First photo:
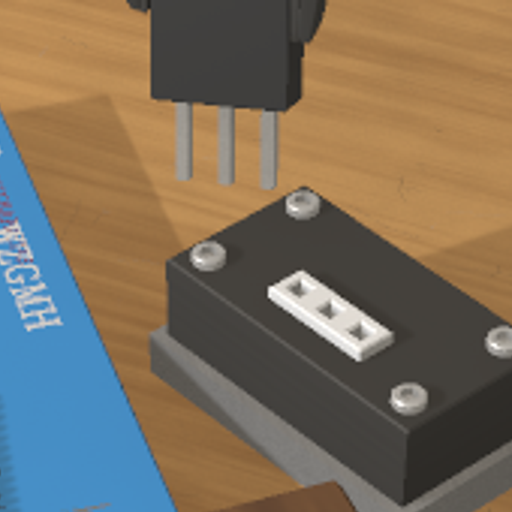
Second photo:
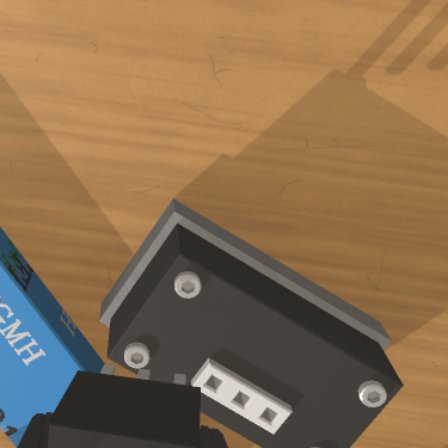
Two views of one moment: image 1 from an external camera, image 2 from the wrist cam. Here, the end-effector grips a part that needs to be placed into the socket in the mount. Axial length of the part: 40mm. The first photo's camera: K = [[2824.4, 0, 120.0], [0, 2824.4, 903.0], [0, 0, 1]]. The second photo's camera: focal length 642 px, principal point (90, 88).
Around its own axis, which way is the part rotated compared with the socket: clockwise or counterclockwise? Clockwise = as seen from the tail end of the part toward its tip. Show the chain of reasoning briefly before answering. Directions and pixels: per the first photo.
Across its tip, its midline runs from (178, 177) to (275, 188)
Matched to the socket, that would run from (192, 171) to (261, 194)
So it's rolled about 29° counterclockwise
=> Counterclockwise
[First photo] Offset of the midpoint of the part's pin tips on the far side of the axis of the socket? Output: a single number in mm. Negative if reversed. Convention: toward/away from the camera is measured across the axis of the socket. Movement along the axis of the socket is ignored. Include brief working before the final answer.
The first photo: tip at (226, 182), socket at (330, 309)
The second photo: tip at (144, 374), socket at (242, 400)
Let g be the gap along the axis, d the offset away from the first photo's camera, and s the offset to the right in the first photo
s ≈ -19.0 mm
In the first photo it looks 21.5 mm out along the axis: 0.78 g + 0.62 d + 0.01 s = 21.5
In the second photo it looks -7.7 mm out along the axis: 0.63 g - 0.78 d - 0.05 s = -7.7
Solving: g = 11.6 mm, d = 20.4 mm
=> 20.4
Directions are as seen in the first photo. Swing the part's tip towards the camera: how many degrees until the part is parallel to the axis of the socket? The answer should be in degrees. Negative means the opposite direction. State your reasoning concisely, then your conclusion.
If it were straight, the part would be seen about 54° from end-on
It's seen about 72° from end-on
Its tail end leans 72 - 54 = 18° away from the camera, so its tip points towards the camera
=> -18
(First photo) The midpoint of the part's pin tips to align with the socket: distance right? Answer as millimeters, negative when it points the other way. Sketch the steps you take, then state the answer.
Tip at (226, 182), socket at (330, 309)
Gap along the axis ≈ 11.6 mm
Pushed straight in, it lands at (226, 236)
Its miss has a component of 106.3 px left
Scale that way ≈ 5.59 px/mm
Offset = 106.3 / 5.59 = 19.0 mm
=> 19.0
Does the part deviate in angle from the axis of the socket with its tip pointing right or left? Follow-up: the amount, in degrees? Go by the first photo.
1° right
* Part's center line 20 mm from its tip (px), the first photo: (227, 70)
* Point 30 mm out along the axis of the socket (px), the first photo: (336, 166)
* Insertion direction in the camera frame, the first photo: [0.02, 0.64, 0.77]
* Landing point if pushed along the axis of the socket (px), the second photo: (144, 343)
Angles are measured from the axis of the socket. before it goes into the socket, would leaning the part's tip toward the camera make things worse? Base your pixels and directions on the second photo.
no
